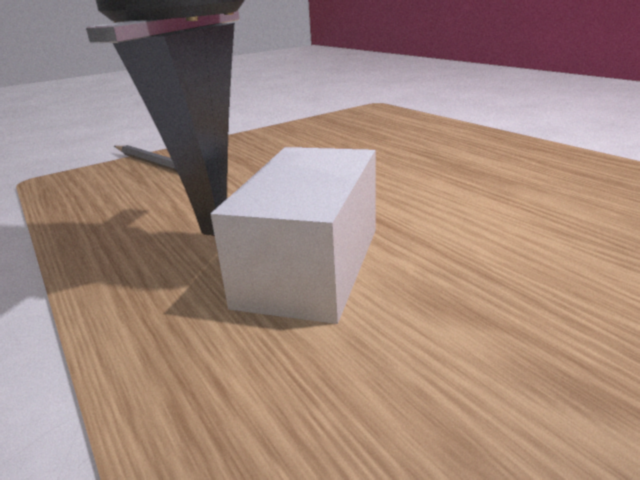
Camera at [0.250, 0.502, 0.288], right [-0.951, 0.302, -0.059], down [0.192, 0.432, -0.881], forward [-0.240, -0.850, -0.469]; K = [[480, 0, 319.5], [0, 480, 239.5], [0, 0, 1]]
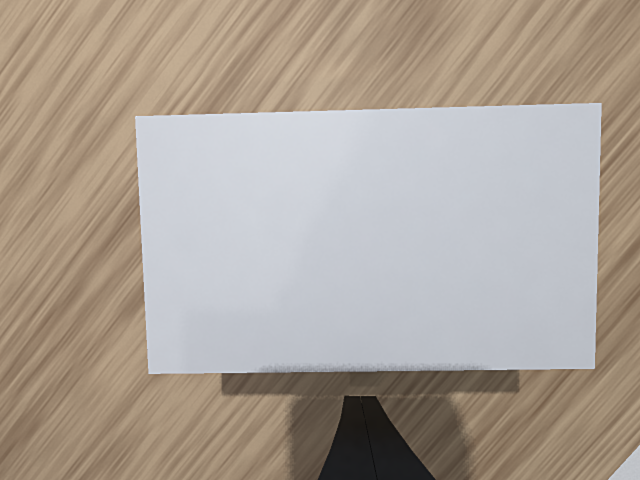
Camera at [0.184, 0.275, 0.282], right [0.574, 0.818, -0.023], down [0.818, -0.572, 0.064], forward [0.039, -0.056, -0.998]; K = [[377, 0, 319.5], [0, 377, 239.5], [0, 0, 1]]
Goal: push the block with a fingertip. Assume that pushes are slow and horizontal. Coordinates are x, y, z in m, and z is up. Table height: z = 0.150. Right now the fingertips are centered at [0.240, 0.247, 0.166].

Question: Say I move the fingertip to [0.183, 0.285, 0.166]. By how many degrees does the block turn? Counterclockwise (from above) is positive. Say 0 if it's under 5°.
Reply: 0

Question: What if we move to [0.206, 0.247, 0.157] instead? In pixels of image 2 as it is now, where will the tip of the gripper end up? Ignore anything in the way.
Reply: [299, 317]
